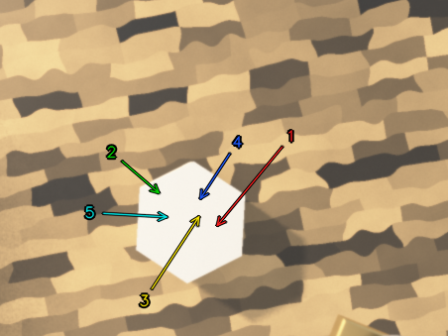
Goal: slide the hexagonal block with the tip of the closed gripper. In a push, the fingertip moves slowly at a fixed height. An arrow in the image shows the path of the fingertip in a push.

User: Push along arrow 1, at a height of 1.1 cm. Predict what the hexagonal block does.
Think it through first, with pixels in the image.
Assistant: The push goes from [282, 146] to [217, 225].
In the image, it goes mostly down.
The center of mass is at [188, 219].
The push's line passes right of the center of mass.
Pushing down, right of the center of mass, turns it clockwise.
Answer: It slides, and turns clockwise by about 15° (seen from above).
